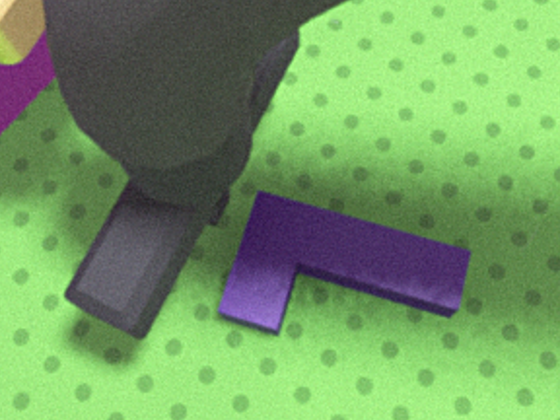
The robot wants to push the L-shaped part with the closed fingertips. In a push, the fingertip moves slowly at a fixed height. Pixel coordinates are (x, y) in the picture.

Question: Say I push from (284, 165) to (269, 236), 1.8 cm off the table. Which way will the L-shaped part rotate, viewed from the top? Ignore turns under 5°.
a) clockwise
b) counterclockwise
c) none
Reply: b
